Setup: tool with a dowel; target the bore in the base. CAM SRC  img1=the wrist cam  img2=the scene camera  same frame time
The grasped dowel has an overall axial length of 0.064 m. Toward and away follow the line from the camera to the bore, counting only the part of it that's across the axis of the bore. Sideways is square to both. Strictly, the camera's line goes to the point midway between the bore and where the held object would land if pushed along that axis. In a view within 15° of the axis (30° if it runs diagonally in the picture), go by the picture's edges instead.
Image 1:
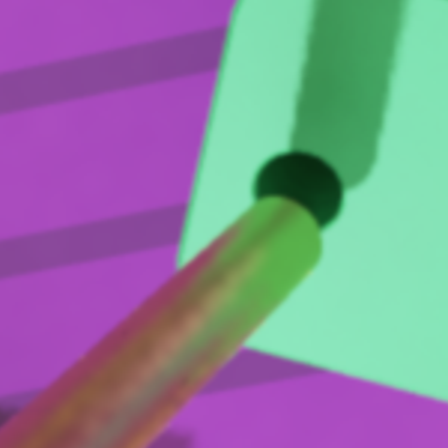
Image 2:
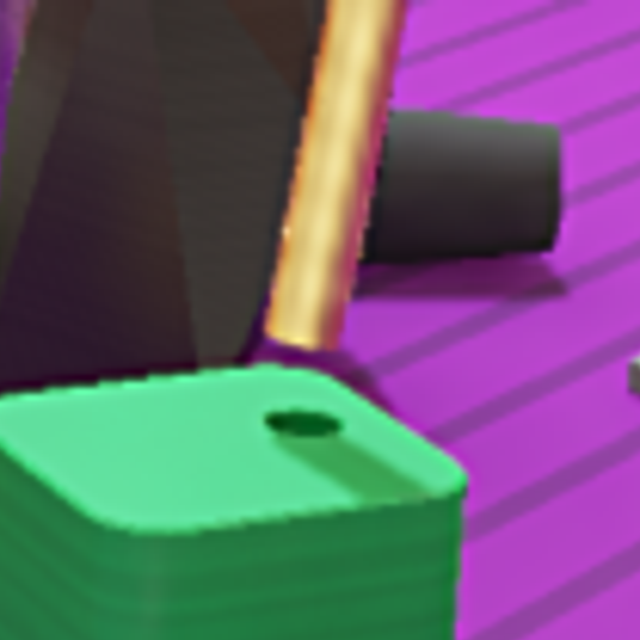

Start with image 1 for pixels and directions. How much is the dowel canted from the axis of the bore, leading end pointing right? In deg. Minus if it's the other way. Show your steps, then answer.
Leading end at [280, 239]
20 mm back along its center line: [158, 357]
If it were straight, that would be at [210, 364]
The difference has a component of 49.1 px left
At about 13.65 px/mm, that's 49.1 / 13.65 = 3.6 mm
Its back end leans asin(3.6 / 20) = 10° that way, so its leading end points right
=> 10
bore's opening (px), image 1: [298, 193]
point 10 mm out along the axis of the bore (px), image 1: [269, 244]
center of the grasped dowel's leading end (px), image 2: [302, 338]
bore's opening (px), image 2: [303, 421]
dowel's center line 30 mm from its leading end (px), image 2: [364, 29]
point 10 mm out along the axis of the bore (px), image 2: [308, 324]
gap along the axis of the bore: 8.7 mm
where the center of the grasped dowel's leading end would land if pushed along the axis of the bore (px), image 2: [298, 422]
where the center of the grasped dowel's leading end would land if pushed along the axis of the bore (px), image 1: [305, 195]
